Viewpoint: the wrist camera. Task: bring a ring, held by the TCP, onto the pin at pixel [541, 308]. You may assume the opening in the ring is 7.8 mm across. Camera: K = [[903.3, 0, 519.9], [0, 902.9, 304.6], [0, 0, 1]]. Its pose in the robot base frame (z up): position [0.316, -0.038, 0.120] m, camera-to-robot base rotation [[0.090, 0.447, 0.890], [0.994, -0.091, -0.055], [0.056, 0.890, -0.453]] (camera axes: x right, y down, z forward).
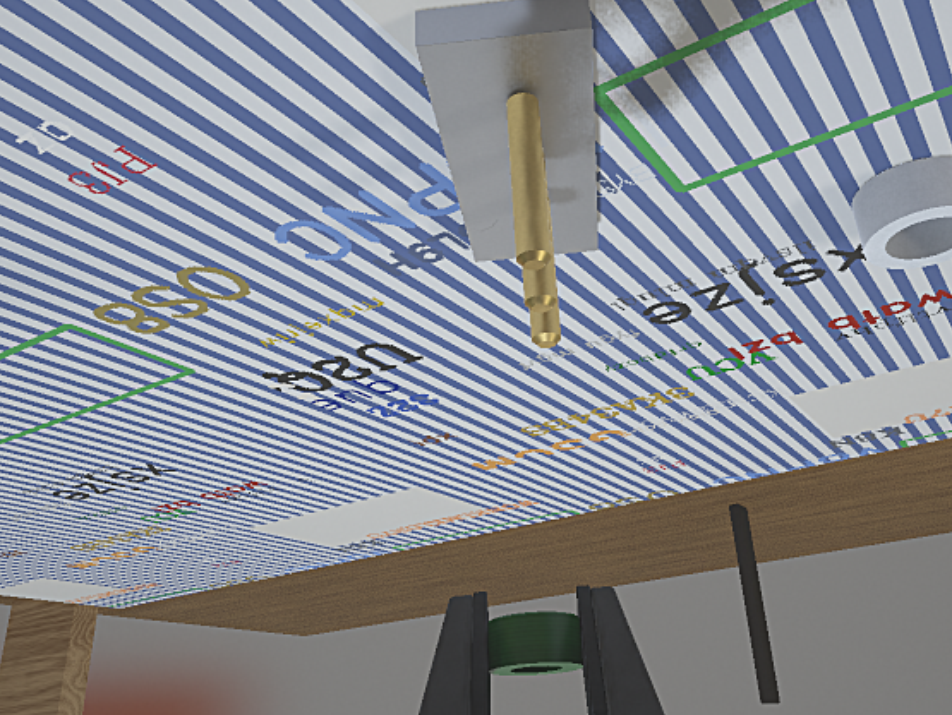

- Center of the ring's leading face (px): [533, 619]
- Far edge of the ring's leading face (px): [534, 627]
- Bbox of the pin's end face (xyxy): [531, 304, 550, 312]
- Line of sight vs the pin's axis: 63°
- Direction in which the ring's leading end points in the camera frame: [-0.05, -0.88, 0.48]
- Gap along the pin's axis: 55.9 mm
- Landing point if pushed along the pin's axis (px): [513, 294]
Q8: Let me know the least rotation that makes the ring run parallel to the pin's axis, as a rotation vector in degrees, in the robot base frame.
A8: [0, 2, 0]
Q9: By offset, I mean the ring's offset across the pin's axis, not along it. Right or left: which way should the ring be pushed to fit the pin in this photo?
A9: It should be pushed to the right.
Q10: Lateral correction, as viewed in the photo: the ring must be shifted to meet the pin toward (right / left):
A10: Right
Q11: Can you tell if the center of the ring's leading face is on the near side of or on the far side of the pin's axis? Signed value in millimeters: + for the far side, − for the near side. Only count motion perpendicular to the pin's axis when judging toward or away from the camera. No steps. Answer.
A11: -6.2
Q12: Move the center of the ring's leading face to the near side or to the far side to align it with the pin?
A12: Far side
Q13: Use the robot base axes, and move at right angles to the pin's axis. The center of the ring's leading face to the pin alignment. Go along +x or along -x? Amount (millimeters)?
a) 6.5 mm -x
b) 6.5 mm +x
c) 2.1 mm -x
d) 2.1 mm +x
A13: b
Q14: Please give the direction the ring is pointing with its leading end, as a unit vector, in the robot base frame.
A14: [0.03, 0.00, -1.00]
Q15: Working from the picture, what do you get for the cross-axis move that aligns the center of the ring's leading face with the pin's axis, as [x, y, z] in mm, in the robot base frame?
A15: [6.5, 4.5, 0.0]
